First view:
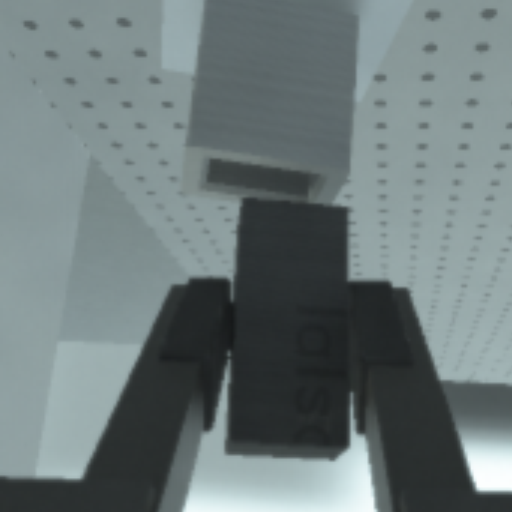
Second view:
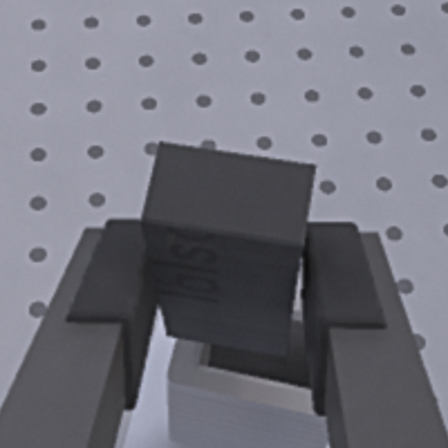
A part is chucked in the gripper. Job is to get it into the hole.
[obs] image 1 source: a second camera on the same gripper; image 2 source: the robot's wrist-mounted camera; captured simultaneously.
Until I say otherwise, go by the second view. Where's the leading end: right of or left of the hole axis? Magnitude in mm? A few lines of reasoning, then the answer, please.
Leading end at (231, 315), hole at (265, 342)
Gap along the axis ≈ 6.1 mm
Pushed straight in, it lands at (230, 328)
Its miss has a component of 37.2 px left
Scale that way ≈ 4.9 px/mm
Offset = 37.2 / 4.9 = 7.6 mm
Answer: 7.6 mm left

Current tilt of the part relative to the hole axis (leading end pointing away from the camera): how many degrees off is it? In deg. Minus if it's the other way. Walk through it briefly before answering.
Leading end at (231, 315)
50 mm back along its center line: (229, 204)
If it were straight, that would be at (249, 177)
The difference has a component of 28.2 px toward the camera
At about 5.61 px/mm, that's 28.2 / 5.61 = 5.0 mm
Its rear end leans asin(5.0 / 50) = 6° that way, so its leading end points away from the camera
Answer: 6

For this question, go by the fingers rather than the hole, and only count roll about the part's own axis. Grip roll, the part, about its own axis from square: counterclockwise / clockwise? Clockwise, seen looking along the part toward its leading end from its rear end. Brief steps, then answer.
Across its leading end, its midline runs from (175, 306) to (288, 325)
Square in the fingers, that would run from (174, 314) to (289, 316)
So it's rolled about 9° clockwise
Answer: Clockwise

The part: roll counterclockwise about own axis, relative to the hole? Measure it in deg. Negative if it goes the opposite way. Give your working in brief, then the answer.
Across its leading end, its midline runs from (175, 306) to (288, 325)
Matched to the hole, that would run from (176, 304) to (288, 327)
So it's rolled about 2° counterclockwise
Answer: 2

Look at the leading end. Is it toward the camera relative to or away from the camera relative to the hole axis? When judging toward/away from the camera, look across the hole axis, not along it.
Away

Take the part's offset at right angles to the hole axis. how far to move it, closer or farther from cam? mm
closer, 1.9 mm
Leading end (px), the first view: (291, 215)
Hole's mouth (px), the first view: (261, 182)
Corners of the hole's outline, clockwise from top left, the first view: (209, 160), (320, 177), (307, 202), (205, 188)
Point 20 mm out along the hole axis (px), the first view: (253, 265)
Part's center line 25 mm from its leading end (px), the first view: (288, 317)
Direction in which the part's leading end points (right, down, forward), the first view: [0.03, -0.93, 0.36]
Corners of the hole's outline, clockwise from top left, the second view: (214, 298), (330, 324), (319, 388), (198, 361)
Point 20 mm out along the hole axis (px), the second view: (274, 300)
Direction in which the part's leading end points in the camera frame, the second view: [0.03, 0.39, 0.92]
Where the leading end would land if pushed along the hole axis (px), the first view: (293, 190)

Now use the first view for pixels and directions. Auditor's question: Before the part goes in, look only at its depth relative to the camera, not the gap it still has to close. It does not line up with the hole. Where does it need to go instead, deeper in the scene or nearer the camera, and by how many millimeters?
Nearer the camera, 2.4 mm

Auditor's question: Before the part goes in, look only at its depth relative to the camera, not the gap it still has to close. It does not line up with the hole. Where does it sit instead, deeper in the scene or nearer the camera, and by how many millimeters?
Deeper in the scene, 2.4 mm
